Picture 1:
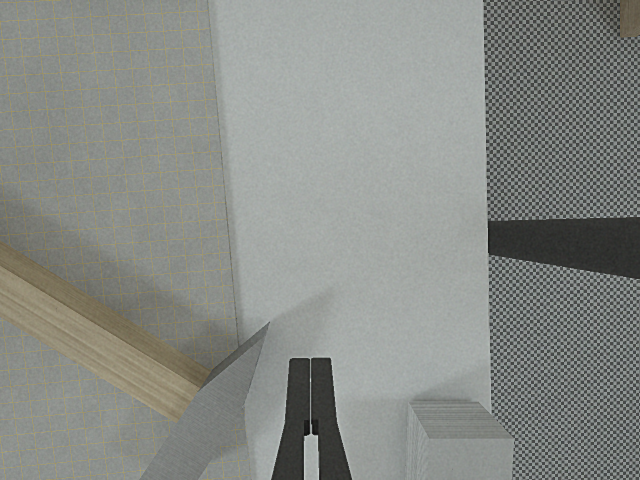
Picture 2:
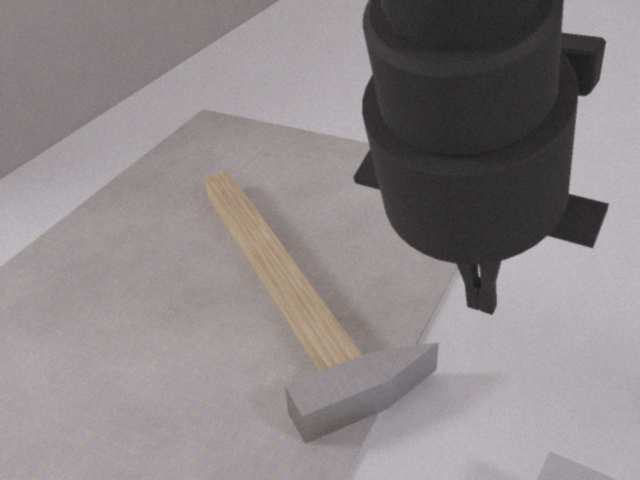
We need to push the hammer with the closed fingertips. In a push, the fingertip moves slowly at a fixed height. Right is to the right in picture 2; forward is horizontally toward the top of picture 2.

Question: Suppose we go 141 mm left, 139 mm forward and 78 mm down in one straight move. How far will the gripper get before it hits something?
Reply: About 154 mm
